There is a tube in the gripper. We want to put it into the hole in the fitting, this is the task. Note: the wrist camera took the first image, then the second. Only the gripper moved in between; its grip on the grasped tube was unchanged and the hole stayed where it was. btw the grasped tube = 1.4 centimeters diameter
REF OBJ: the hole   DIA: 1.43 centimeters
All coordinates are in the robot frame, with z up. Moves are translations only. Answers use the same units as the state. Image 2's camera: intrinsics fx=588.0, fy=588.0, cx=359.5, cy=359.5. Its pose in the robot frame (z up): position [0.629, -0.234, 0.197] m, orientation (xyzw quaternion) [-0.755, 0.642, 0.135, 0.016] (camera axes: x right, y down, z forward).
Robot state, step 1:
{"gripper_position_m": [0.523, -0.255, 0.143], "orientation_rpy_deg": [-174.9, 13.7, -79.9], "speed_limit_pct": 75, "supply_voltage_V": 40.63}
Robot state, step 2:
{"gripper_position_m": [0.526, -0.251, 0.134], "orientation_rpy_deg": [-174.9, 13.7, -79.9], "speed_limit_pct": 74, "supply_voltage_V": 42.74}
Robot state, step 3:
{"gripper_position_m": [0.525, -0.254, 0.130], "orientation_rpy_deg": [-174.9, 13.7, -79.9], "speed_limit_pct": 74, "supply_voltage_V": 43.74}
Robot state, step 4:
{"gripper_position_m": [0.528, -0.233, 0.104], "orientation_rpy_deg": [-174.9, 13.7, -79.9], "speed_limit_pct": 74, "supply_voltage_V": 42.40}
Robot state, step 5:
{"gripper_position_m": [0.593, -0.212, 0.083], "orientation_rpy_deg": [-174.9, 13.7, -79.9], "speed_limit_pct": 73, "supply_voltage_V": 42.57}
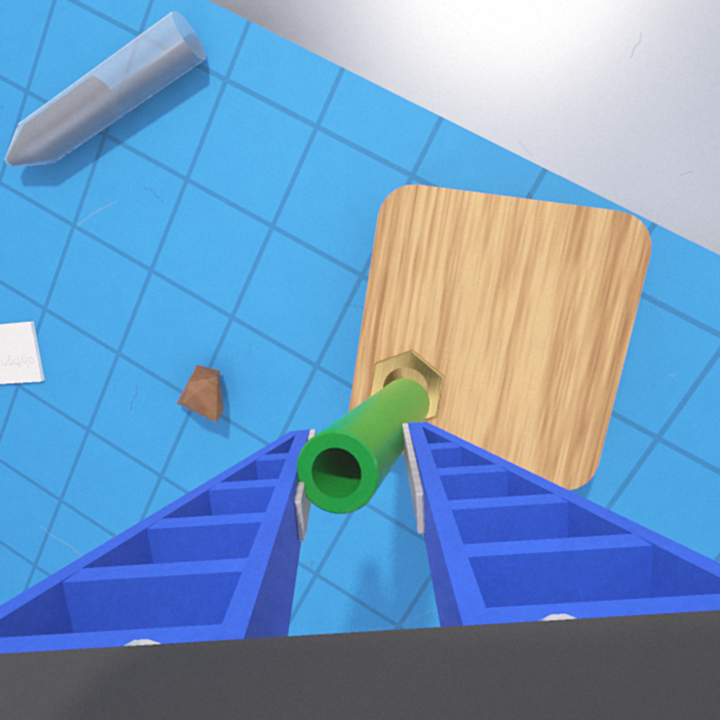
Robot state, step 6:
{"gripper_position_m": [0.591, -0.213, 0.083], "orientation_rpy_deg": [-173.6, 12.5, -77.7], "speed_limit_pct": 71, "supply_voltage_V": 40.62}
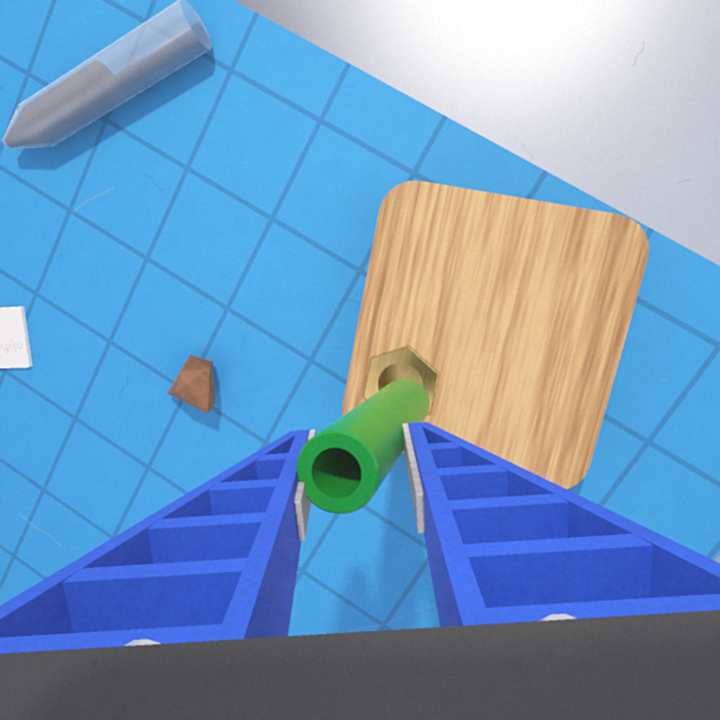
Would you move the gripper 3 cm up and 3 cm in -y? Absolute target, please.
[0.591, -0.243, 0.113]
